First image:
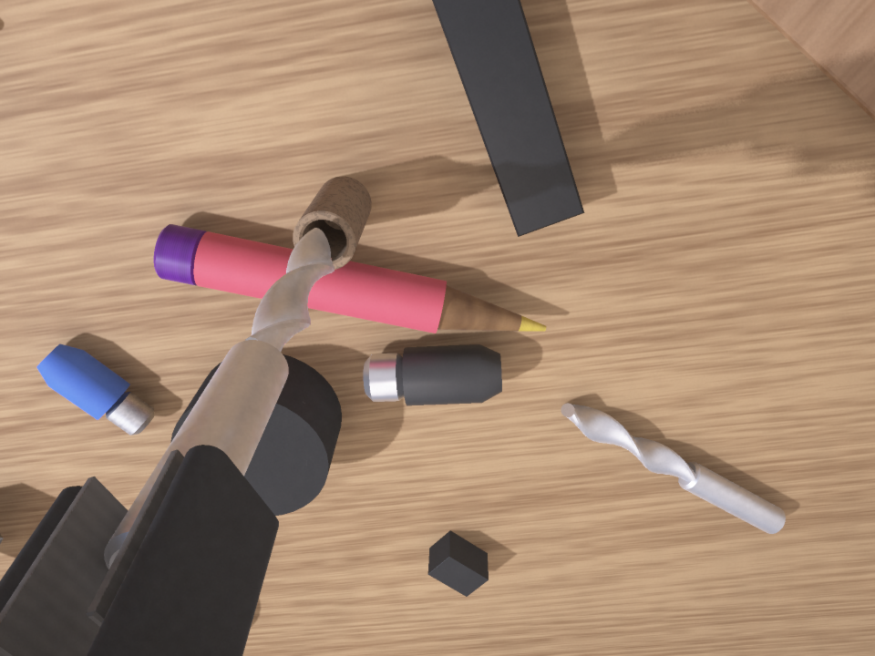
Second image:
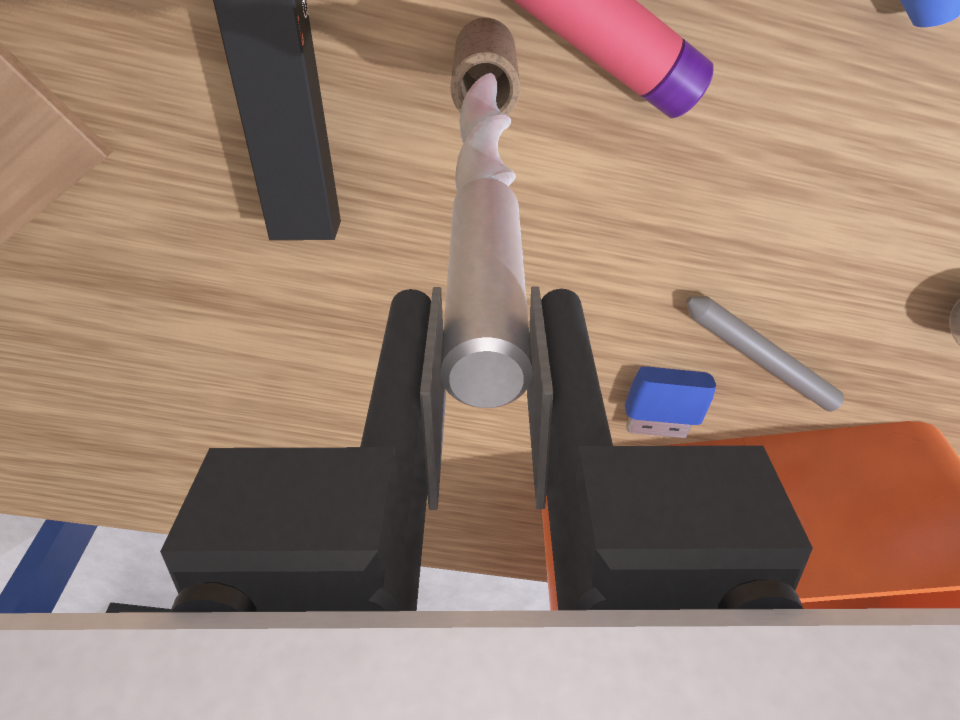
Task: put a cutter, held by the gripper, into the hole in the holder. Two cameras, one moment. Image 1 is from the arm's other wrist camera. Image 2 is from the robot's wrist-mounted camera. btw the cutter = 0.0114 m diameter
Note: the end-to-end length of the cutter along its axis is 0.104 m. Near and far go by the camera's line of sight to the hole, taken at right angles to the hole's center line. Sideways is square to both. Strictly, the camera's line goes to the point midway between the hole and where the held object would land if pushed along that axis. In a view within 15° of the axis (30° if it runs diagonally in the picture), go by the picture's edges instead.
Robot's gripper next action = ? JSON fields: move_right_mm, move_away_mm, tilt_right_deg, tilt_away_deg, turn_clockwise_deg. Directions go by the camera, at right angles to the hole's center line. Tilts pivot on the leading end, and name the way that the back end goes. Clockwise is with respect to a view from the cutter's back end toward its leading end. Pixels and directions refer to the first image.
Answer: {"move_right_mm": 0.1, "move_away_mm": 0.1, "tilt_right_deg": 0, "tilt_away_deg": 0, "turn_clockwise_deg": 0}
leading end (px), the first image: [320, 248]
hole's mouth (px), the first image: [324, 241]
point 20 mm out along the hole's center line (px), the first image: [308, 271]
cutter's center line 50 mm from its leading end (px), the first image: [269, 343]
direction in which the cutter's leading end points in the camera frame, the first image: [0.02, -0.49, 0.87]
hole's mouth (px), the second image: [485, 89]
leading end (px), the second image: [485, 97]
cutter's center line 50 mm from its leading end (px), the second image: [485, 188]
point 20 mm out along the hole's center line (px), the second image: [485, 119]
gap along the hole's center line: 4.9 mm
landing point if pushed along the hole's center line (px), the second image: [485, 90]
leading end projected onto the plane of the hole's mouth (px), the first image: [324, 241]
